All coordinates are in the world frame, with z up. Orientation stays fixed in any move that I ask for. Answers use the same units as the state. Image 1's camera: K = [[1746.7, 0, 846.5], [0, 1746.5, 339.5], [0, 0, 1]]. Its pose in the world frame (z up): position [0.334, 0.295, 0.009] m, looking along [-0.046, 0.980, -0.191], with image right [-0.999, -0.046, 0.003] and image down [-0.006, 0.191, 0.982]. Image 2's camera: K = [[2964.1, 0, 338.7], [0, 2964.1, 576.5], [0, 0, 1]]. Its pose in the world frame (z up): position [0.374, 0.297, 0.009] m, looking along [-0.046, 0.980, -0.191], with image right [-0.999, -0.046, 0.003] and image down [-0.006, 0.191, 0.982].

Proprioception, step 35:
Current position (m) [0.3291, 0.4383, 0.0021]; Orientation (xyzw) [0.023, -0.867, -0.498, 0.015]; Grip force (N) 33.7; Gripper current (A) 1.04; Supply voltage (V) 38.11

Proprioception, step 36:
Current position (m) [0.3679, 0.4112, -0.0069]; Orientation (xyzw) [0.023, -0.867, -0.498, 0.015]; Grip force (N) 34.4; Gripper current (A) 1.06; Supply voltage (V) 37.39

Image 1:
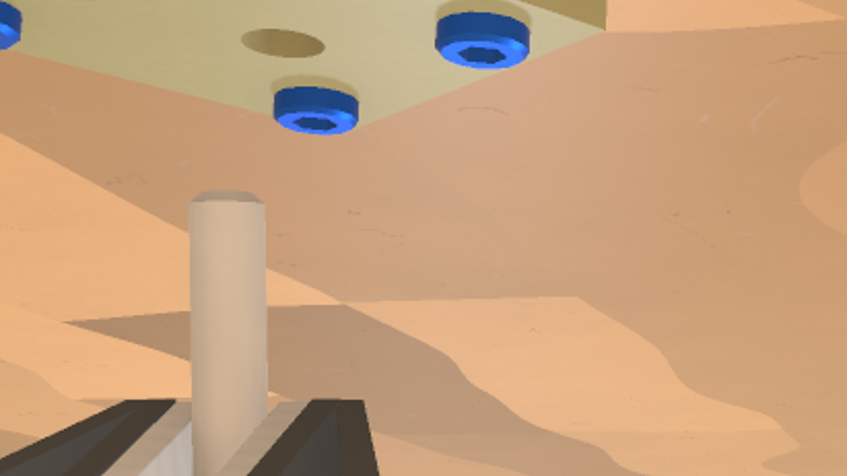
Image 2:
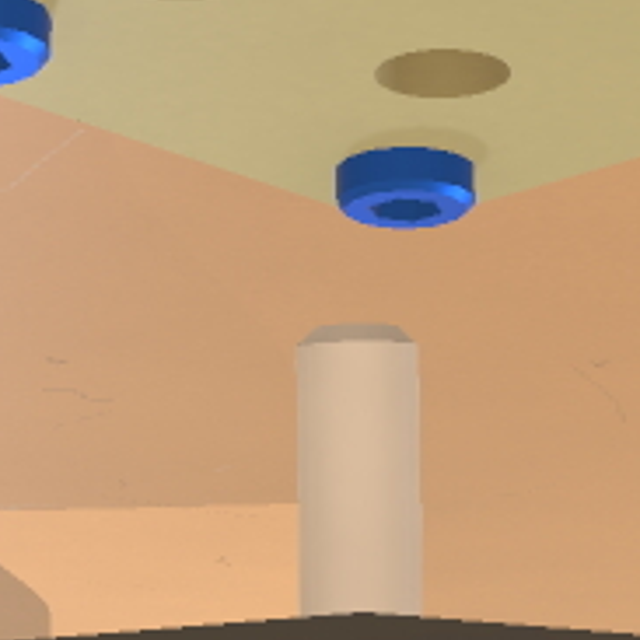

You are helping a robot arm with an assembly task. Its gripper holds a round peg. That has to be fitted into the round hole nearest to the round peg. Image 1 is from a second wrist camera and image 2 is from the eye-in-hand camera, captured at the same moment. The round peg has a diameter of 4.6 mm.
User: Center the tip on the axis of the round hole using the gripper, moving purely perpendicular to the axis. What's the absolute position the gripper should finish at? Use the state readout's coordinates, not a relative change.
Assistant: [0.3646, 0.4102, -0.0069]
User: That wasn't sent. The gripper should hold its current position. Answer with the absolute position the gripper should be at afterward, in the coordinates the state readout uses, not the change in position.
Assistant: [0.3679, 0.4112, -0.0069]
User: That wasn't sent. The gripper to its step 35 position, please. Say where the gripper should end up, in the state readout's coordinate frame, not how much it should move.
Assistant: [0.3291, 0.4383, 0.0021]
